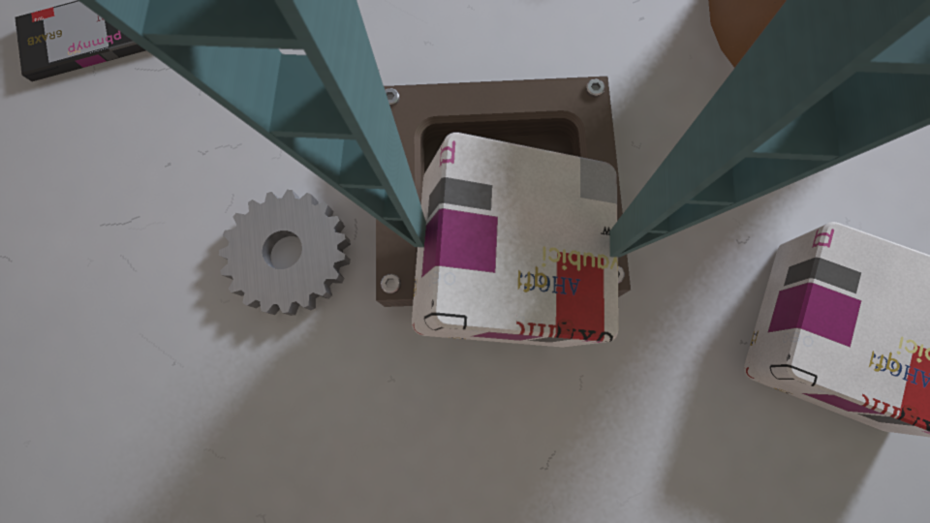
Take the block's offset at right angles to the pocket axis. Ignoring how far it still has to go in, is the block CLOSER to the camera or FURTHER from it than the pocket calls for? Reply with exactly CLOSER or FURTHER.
CLOSER
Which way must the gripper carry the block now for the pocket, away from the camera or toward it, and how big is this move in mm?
Away from the camera, 27 mm.
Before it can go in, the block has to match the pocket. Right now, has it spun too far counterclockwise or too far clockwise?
clockwise
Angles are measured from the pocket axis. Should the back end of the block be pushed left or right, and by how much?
Left, 18°
